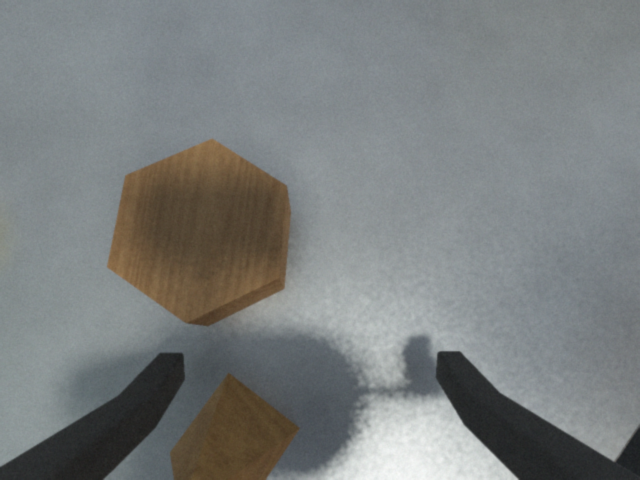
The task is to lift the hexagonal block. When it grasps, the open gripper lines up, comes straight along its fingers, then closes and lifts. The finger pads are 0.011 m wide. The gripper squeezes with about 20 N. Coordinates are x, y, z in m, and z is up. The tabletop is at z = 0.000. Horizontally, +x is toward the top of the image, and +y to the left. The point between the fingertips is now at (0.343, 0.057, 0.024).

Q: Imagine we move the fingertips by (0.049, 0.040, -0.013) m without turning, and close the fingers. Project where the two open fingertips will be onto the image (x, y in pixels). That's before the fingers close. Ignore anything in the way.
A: (106, 240) and (321, 240)

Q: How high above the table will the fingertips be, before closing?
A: 0.011 m

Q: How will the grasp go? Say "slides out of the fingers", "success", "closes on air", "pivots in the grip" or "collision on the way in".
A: success

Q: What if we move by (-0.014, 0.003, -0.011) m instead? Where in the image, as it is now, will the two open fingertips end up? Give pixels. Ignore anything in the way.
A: (181, 406) and (422, 404)

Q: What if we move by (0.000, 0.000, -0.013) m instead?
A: (195, 364) and (425, 363)
